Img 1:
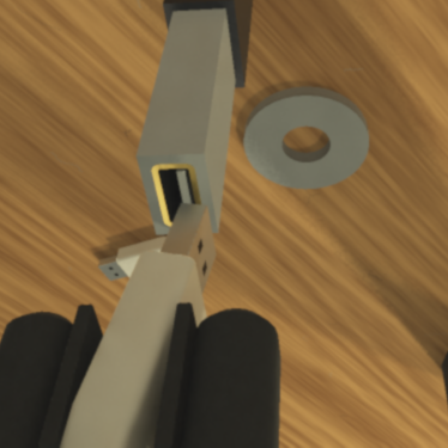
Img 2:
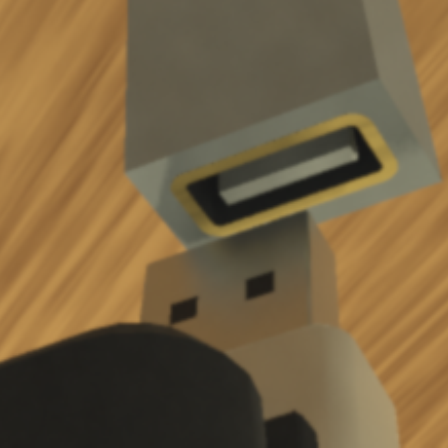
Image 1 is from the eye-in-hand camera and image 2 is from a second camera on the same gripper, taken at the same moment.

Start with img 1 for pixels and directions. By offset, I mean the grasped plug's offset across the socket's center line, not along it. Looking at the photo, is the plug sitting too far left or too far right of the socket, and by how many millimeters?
Too far right, 4 mm

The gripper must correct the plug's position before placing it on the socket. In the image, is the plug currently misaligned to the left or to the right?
To the right

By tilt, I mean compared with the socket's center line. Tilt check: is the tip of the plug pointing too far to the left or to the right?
right

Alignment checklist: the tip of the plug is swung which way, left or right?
right

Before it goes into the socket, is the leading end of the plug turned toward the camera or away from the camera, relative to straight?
toward

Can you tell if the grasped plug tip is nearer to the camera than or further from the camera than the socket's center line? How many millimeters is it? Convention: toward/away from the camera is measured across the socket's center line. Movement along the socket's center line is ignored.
further, 4 mm
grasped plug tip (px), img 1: (199,228)
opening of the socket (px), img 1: (178,196)
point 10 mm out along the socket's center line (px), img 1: (170,243)
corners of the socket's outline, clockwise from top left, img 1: (157,168), (188,167), (199,221), (170,222)
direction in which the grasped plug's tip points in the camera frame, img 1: [0.22, -0.61, 0.76]
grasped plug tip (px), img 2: (239,259)
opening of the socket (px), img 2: (283,177)
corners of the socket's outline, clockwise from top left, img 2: (182,184), (355,122), (385,169), (216,228)
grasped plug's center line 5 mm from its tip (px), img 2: (237,315)
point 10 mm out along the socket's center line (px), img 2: (298,307)
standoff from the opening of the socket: 3 mm
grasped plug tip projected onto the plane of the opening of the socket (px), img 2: (237,226)
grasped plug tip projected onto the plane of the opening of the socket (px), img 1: (201,216)
